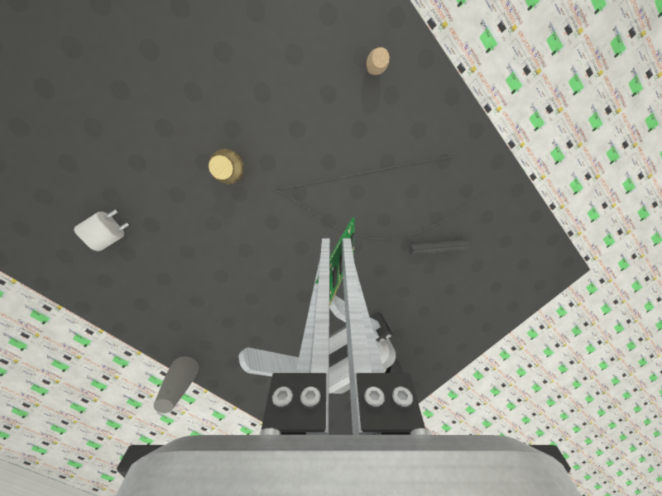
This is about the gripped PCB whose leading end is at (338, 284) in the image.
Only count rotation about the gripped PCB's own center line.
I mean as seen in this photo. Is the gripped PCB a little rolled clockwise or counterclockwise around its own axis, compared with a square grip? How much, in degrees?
19 degrees clockwise
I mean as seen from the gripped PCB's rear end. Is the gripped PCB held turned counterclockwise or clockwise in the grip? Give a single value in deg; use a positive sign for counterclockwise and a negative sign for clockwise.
-19
